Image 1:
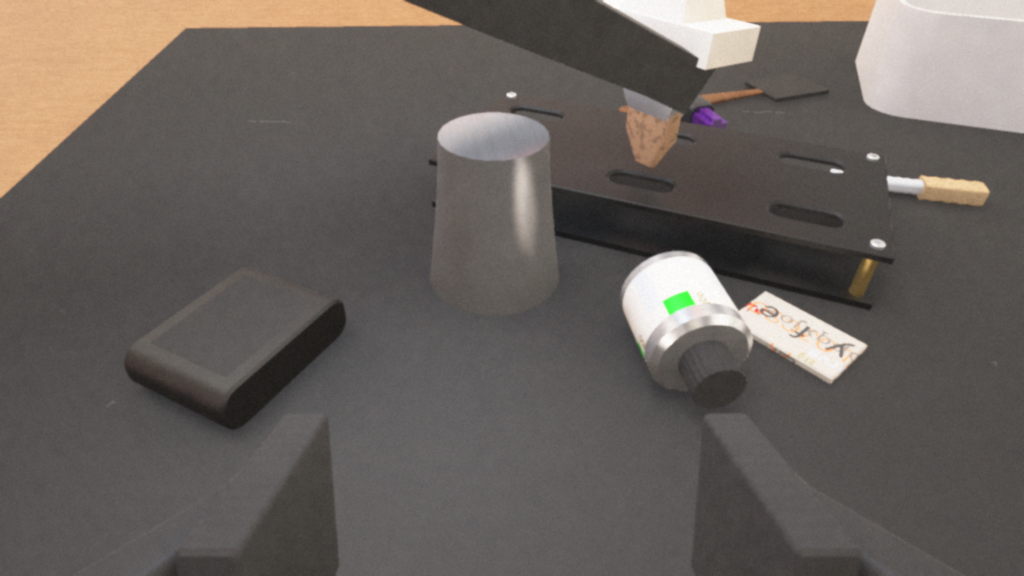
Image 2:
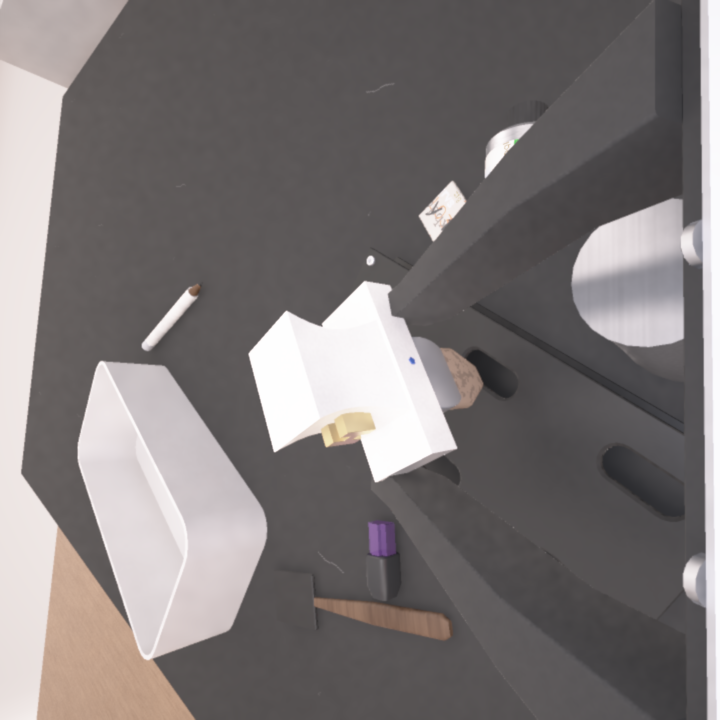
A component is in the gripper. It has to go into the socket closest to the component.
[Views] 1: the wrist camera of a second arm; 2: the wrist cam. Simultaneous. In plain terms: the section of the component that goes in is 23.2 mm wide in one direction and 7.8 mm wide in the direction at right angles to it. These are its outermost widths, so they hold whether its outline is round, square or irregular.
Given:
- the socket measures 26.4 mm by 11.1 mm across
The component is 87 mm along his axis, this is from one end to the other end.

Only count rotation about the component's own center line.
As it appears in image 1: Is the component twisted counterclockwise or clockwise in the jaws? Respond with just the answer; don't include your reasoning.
counterclockwise
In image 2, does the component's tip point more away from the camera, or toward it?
away
